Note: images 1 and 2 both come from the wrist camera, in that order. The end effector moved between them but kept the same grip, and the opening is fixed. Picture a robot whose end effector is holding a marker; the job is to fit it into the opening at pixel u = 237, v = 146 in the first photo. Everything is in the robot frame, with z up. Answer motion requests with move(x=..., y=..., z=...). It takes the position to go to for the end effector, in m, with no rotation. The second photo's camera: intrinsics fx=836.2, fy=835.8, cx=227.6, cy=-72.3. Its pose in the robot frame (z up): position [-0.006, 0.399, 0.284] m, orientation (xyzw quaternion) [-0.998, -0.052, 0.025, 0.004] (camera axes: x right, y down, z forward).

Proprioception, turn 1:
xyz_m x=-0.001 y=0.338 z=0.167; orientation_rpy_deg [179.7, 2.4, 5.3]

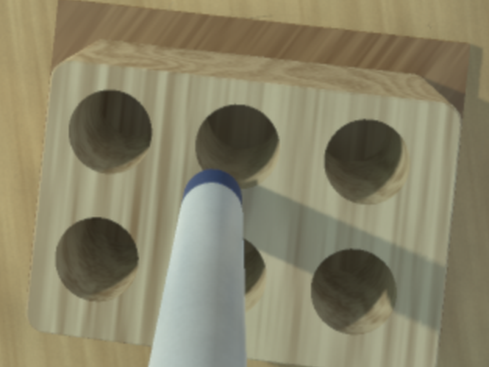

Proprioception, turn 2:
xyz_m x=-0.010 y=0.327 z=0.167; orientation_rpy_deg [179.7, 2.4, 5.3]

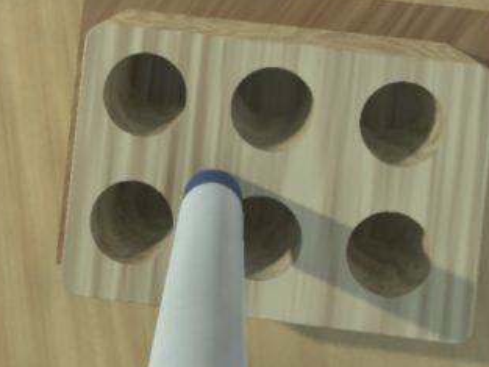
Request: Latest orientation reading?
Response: [179.7, 2.4, 5.3]
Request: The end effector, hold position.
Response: move(x=-0.010, y=0.327, z=0.167)
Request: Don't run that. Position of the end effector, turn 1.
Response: x=-0.001 y=0.338 z=0.167
